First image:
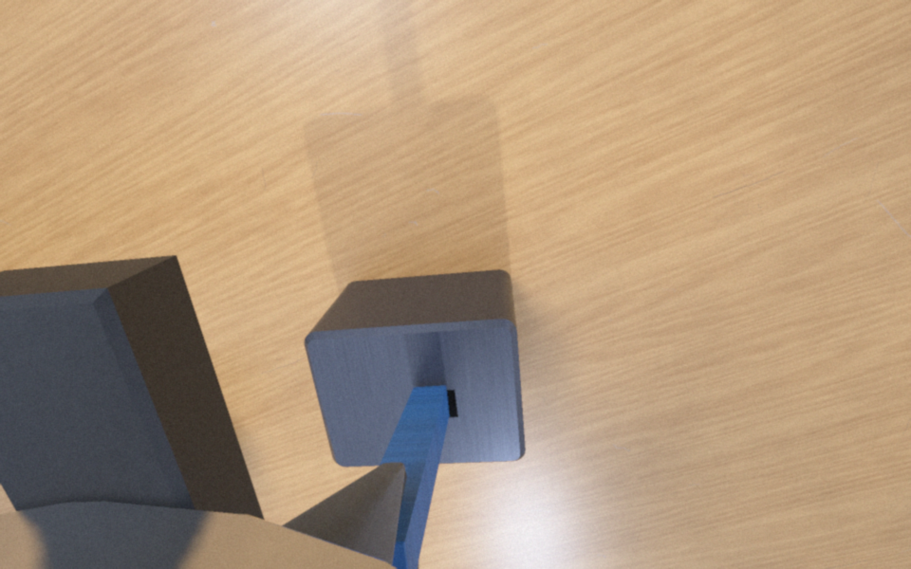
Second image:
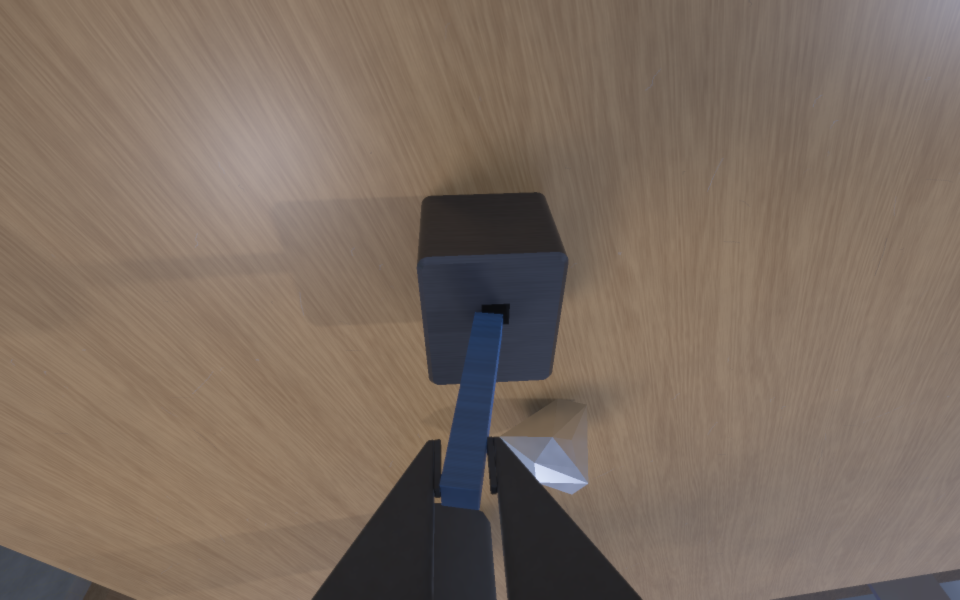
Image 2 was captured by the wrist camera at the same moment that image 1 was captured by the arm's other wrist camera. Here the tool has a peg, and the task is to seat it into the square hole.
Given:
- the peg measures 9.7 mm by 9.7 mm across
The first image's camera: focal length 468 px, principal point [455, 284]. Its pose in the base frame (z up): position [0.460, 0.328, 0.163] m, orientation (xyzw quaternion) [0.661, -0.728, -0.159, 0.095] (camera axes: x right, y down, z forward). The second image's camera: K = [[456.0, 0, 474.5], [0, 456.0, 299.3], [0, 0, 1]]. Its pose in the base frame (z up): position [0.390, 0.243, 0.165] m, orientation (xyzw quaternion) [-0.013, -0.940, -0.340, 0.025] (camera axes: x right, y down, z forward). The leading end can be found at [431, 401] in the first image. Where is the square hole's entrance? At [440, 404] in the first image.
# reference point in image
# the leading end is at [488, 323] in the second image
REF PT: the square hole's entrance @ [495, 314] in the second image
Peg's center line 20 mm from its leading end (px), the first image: [421, 434]
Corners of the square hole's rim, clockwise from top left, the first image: [421, 391], [454, 389], [458, 417], [426, 418]
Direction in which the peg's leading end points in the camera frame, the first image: [0.08, -0.17, 0.98]
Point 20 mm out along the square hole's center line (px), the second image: [501, 355]
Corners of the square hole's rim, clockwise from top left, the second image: [481, 304], [510, 303], [508, 324], [481, 325]
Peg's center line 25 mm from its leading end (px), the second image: [479, 376]
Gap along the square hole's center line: 2.0 mm
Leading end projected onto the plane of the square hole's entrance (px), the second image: [488, 319]
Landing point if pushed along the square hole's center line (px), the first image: [432, 397]

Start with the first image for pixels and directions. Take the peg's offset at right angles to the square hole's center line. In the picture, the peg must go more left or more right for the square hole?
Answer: More right

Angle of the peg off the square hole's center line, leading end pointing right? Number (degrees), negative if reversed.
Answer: +2.5

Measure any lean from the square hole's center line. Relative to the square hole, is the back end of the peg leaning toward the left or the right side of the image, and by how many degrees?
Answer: Toward the left side, 2.5 degrees

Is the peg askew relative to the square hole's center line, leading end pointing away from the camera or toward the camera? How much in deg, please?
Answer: 10.6° away

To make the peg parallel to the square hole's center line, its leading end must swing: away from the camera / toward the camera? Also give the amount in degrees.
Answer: 10.6° toward

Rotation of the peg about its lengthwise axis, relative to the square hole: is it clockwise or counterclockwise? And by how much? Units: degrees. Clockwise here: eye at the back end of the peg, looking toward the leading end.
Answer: 0.0°

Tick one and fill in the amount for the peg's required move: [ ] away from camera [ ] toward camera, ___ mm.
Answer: Away from camera, 1.8 mm

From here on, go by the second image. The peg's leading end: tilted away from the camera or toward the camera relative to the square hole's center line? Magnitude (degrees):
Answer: 1.7° away

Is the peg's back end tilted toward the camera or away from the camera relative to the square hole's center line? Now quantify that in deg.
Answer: 1.7° toward
